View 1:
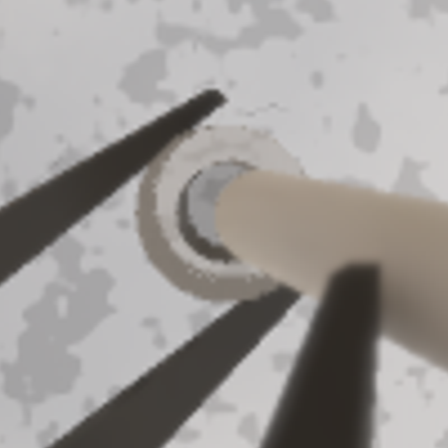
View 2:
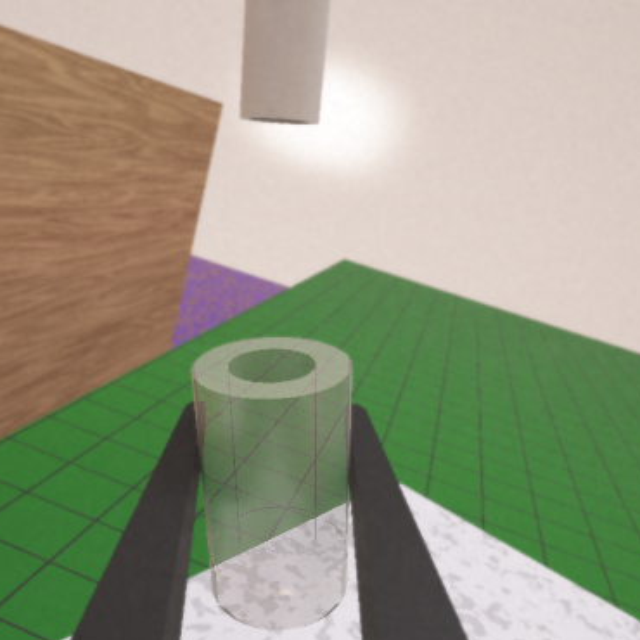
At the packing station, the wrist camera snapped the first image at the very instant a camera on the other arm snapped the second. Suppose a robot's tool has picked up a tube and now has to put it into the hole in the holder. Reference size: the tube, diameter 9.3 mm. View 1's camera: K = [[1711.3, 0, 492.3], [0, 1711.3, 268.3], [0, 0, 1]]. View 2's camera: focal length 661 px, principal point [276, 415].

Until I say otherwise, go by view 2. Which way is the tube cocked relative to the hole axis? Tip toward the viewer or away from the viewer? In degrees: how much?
Toward, 7°
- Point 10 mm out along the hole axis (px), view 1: [223, 218]
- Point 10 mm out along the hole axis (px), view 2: [268, 288]
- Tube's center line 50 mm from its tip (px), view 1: [367, 254]
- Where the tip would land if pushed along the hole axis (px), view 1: [262, 204]
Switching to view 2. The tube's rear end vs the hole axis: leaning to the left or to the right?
Right
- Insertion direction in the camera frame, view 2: [0.03, 0.89, 0.45]
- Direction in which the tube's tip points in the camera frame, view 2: [-0.07, 0.94, 0.34]
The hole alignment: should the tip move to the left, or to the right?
Left
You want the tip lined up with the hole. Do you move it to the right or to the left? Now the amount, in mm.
Left, 2 mm
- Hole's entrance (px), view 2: [271, 364]
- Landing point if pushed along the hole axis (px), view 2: [285, 353]
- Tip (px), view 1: [261, 217]
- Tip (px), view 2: [279, 121]
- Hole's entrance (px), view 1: [226, 213]
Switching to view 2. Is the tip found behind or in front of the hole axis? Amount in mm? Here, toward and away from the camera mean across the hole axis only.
Behind, 4 mm
